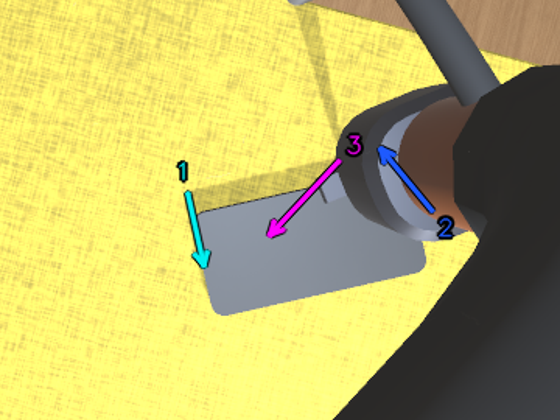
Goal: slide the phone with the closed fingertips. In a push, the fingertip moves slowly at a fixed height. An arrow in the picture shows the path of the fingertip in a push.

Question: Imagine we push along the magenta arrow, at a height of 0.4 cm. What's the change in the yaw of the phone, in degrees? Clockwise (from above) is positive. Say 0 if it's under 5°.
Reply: -17
